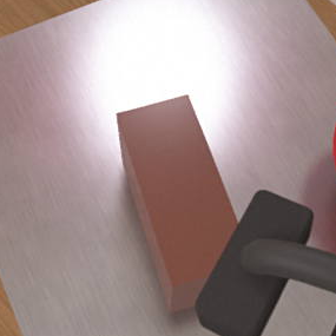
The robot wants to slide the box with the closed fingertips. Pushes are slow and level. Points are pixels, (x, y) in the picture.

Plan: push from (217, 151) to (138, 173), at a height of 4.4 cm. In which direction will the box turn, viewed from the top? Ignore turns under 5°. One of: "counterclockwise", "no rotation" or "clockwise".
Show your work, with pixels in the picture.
In the picture, it goes mostly left.
The center of mass is at (179, 206).
The push's line passes above the center of mass.
Pushing left, above the center of mass, turns it counterclockwise.
Answer: counterclockwise
